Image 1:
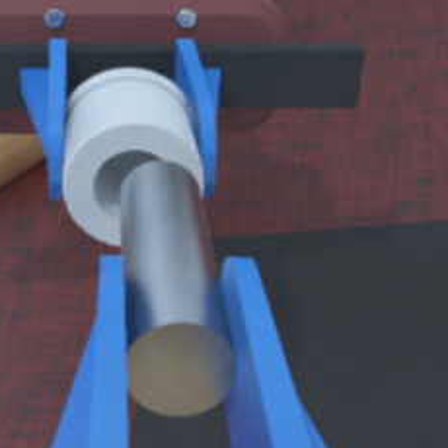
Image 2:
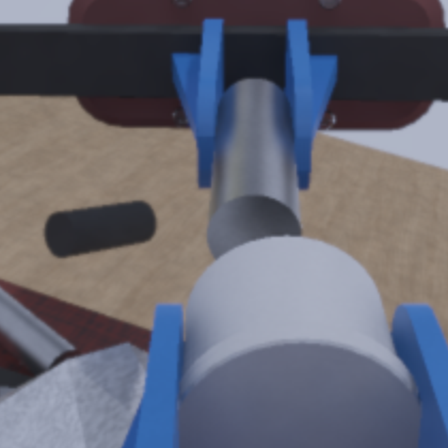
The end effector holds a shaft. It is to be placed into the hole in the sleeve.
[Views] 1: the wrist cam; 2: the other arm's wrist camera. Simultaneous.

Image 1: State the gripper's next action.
Shift the shaft 4.6 mm left and 4.8 mm farther from the camera. Then slide it straight in.

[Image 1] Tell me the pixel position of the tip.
(160, 197)

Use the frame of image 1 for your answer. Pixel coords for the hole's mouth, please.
(134, 187)

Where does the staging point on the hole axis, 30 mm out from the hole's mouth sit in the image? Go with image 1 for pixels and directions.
(145, 272)

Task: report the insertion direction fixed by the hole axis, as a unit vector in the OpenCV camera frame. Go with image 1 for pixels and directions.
[-0.03, -0.37, 0.93]

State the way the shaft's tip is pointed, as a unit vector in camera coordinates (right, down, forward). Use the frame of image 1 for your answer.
[0.01, -0.35, 0.94]

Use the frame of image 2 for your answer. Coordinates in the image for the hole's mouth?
(283, 320)

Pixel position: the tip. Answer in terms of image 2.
(254, 236)

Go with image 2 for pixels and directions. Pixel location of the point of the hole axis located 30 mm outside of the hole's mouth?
(272, 219)

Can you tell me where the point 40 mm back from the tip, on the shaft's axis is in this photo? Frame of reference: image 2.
(254, 129)

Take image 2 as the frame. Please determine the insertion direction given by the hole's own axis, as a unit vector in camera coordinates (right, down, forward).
[-0.01, 0.40, -0.92]

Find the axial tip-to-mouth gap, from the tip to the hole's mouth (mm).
14.4 mm

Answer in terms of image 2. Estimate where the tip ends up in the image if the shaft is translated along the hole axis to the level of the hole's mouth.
(258, 287)

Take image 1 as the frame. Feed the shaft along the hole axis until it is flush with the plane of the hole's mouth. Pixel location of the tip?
(153, 162)
